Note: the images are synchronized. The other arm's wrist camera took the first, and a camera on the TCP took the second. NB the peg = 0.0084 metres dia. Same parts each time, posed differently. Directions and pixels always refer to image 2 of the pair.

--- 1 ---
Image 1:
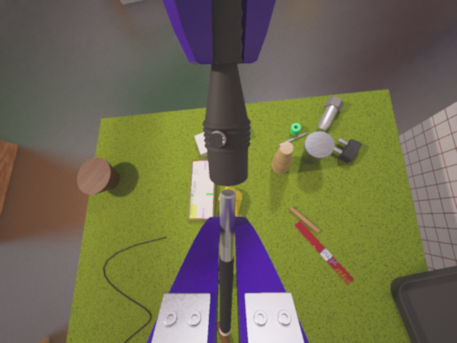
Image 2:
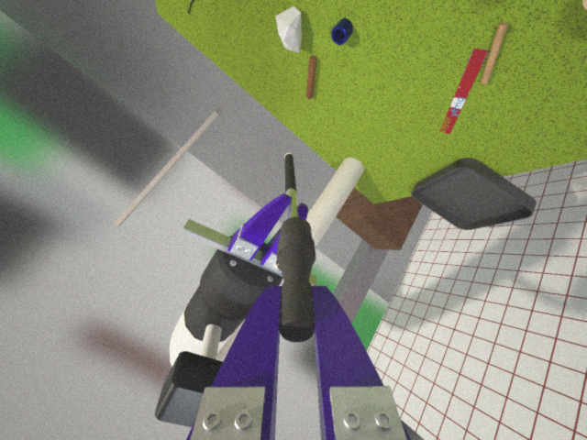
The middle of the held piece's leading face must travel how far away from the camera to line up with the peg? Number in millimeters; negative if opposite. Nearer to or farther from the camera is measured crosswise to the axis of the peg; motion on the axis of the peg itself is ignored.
+1.9
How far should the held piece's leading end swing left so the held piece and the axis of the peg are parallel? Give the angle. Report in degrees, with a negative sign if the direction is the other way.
+2
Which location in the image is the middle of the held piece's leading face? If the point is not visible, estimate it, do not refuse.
(295, 229)
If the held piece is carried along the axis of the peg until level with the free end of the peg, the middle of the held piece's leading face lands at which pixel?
(295, 222)

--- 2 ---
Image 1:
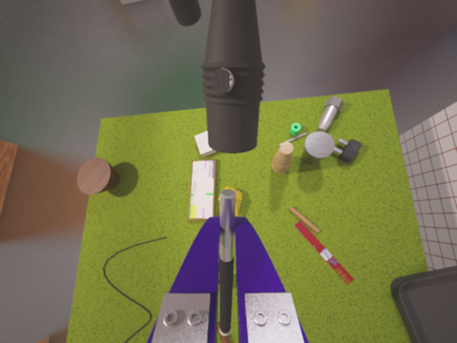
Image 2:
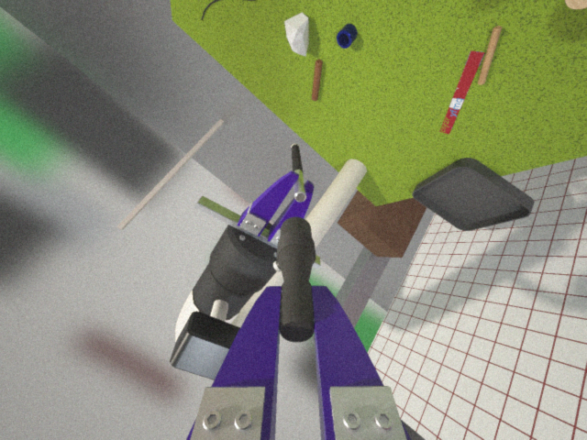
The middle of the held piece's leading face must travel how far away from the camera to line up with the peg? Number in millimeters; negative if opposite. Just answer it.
-8.3
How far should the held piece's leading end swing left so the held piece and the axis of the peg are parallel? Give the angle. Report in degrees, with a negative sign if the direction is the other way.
+1
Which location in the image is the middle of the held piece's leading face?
(295, 229)
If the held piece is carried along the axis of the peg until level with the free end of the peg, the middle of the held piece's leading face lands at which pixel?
(294, 208)

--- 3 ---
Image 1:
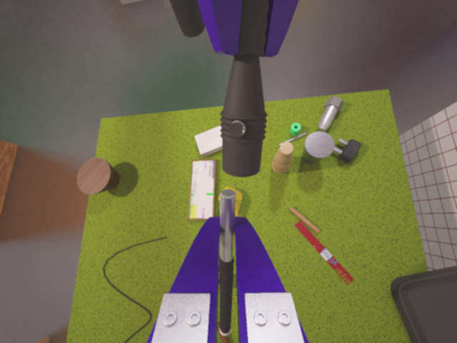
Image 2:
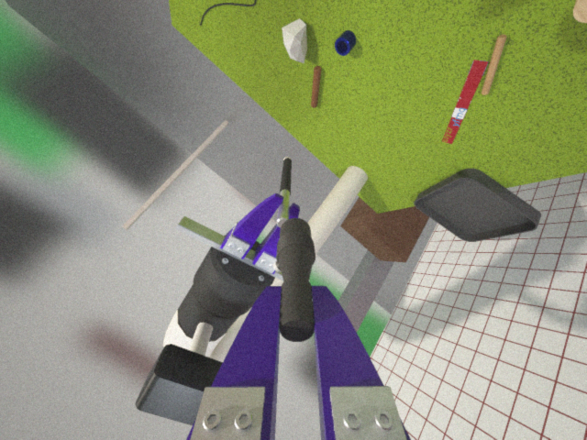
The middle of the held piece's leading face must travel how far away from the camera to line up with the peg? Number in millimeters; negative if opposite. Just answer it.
+1.6
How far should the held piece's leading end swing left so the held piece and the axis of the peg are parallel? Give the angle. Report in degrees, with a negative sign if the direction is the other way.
0
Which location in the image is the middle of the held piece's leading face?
(295, 231)
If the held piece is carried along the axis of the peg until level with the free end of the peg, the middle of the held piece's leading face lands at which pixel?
(295, 222)
